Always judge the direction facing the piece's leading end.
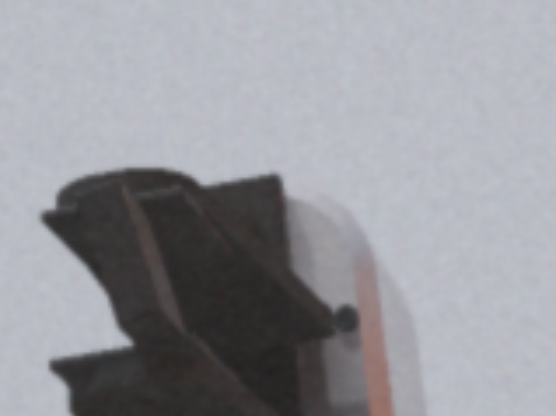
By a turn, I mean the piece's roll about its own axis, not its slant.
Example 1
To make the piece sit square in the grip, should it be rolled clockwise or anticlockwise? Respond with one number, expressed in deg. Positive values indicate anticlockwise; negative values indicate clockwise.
-13
